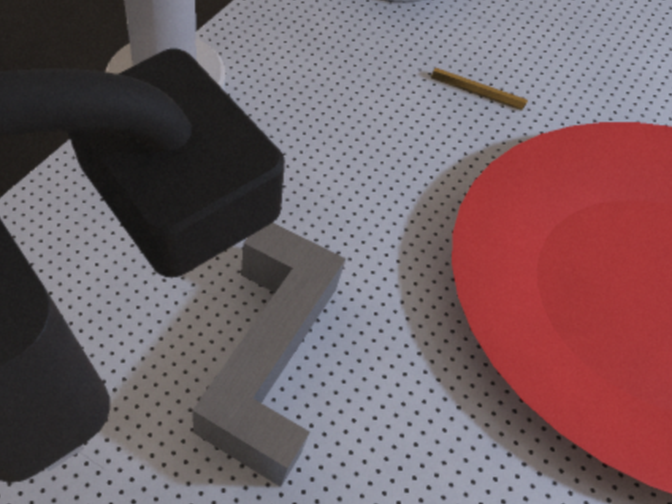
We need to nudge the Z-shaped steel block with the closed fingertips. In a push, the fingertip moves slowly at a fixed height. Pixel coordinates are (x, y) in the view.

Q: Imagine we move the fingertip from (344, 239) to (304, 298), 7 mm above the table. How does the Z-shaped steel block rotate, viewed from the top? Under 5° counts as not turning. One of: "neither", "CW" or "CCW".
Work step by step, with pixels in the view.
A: In the view, it goes mostly down.
The center of mass is at (271, 344). Projected to the push's height, it's at (269, 351).
The push's line passes through the center of mass.
Pushing down, through the center of mass, slides it with almost no turn.
Answer: neither
